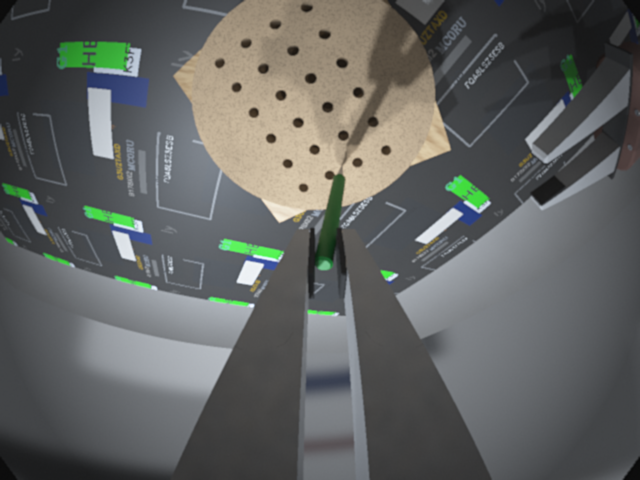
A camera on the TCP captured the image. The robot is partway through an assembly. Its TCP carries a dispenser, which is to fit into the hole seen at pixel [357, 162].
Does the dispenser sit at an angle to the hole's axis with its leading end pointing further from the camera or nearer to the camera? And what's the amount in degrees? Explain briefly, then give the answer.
Leading end at [341, 166]
50 mm back along its center line: [334, 207]
If it were straight, that would be at [343, 202]
The difference has a component of 4.4 px further from the camera
At about 1.68 px/mm, that's 4.4 / 1.68 = 2.6 mm
Its rear end leans asin(2.6 / 50) = 3° that way, so its leading end points nearer to the camera
Answer: nearer, 3°
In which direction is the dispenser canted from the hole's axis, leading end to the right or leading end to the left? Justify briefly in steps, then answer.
Leading end at [341, 166]
50 mm back along its center line: [334, 207]
If it were straight, that would be at [343, 202]
The difference has a component of 10.5 px to the left
At about 1.94 px/mm, that's 10.5 / 1.94 = 5.4 mm
Its rear end leans asin(5.4 / 50) = 6° that way, so its leading end points to the right
Answer: right
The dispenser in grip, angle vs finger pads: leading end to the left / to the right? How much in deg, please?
right, 9°
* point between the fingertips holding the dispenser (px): [325, 239]
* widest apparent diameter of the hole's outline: 11 px
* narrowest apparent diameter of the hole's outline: 10 px
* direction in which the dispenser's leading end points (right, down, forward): [0.16, -0.67, 0.72]
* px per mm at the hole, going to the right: 1.5
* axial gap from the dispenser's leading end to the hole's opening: 0.2 mm
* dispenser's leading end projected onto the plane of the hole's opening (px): [341, 166]
